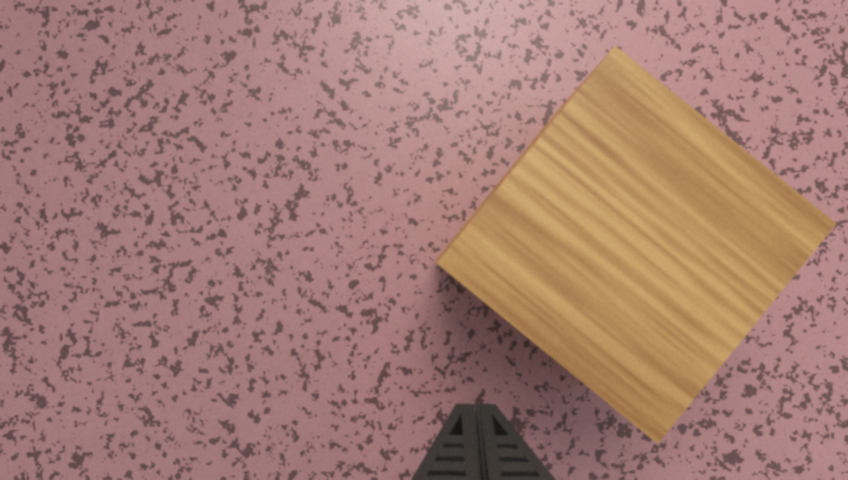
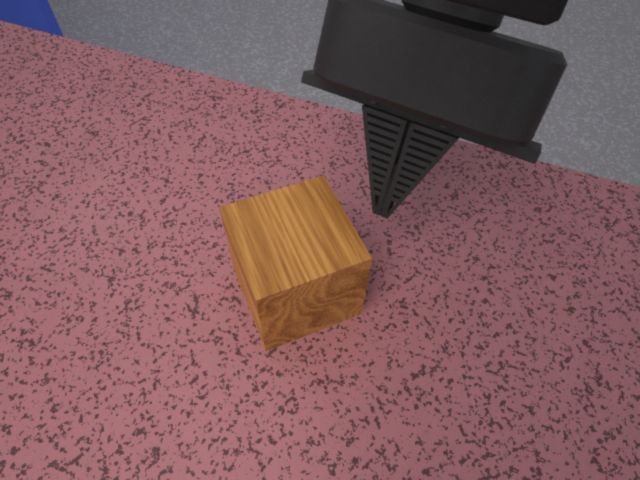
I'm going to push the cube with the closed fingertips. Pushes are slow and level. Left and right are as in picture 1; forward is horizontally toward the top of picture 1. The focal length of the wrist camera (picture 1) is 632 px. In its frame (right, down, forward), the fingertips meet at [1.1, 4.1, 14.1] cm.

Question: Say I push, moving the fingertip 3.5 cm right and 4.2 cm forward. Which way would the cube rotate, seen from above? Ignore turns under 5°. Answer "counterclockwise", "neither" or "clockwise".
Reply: neither

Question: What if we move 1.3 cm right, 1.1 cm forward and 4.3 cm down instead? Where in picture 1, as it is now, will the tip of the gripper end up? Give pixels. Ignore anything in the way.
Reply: [509, 344]

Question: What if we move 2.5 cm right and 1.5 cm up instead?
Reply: [604, 444]
